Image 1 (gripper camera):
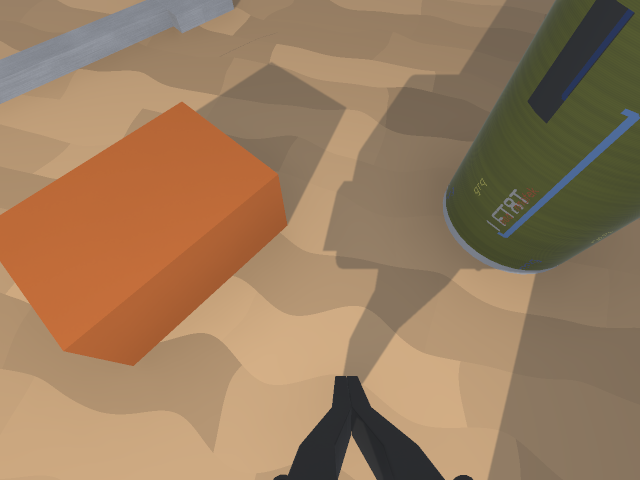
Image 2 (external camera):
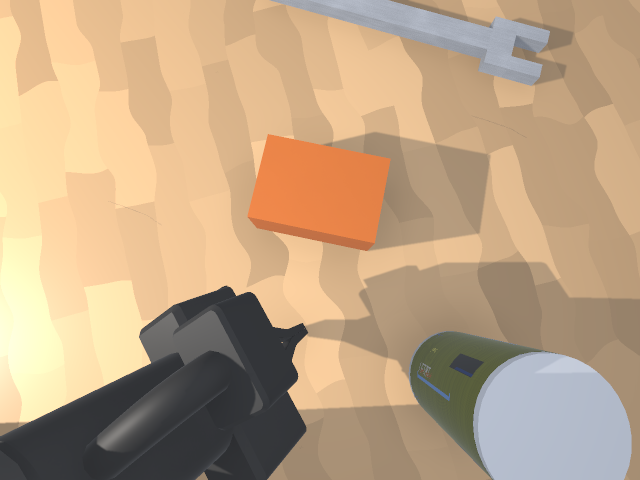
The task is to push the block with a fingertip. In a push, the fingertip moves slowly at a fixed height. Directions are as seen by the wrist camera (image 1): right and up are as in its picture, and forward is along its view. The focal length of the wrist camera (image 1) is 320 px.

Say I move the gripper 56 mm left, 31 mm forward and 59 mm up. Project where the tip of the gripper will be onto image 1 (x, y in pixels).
[223, 236]

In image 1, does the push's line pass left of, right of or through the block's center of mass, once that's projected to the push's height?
Right of it

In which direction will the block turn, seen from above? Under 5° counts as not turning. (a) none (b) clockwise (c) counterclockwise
c

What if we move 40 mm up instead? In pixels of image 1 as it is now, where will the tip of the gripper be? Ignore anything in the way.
[346, 284]
